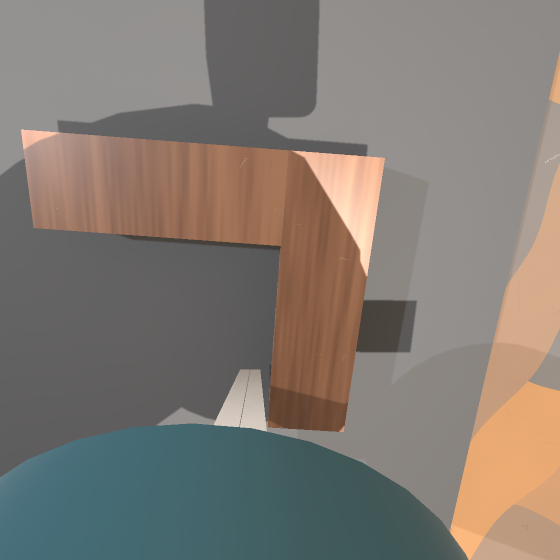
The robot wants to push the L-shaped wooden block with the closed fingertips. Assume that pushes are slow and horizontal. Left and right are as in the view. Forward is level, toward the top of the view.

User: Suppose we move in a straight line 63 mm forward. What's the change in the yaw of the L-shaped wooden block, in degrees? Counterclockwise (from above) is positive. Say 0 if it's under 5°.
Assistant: 0
